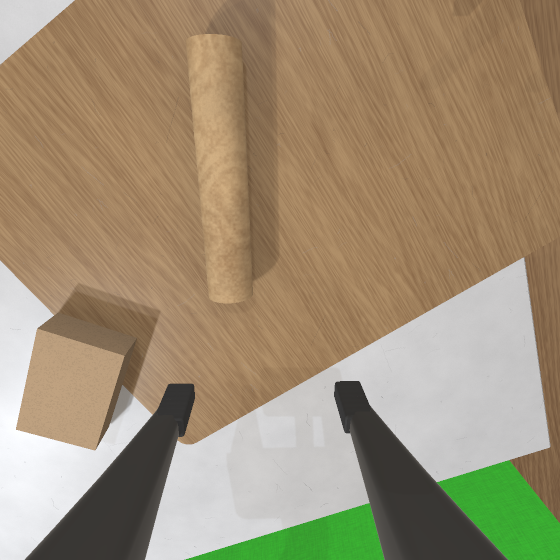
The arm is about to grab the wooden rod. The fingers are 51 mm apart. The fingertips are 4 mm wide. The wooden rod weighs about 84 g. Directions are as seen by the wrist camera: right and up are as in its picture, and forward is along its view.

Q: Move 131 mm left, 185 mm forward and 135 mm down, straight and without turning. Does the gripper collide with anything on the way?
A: No

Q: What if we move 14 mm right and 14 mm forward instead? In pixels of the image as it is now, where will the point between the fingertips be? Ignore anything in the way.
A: (302, 379)

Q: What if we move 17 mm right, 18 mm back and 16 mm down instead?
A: (315, 459)

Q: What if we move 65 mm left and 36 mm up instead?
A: (86, 291)

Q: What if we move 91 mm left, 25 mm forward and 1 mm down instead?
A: (59, 375)

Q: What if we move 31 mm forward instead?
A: (268, 368)

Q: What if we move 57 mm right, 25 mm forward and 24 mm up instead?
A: (397, 317)

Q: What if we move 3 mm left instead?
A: (257, 389)

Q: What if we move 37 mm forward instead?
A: (268, 365)
